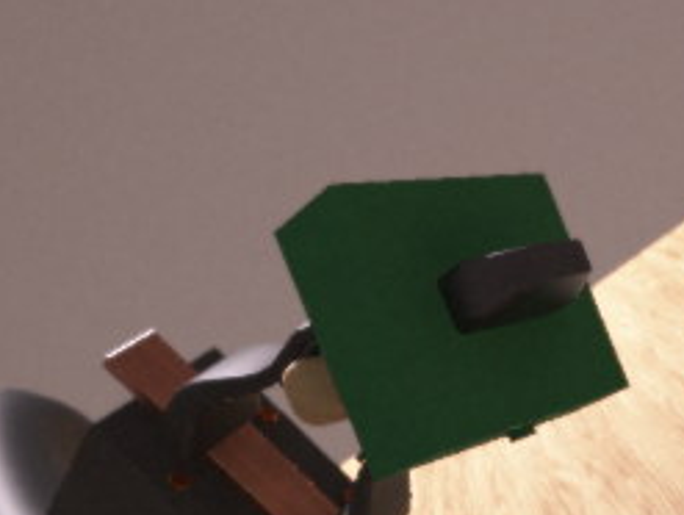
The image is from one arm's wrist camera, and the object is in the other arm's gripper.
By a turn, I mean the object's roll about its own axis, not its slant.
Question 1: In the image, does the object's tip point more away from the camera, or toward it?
toward

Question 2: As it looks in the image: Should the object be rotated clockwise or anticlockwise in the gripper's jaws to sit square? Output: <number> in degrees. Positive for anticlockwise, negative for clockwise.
19.9
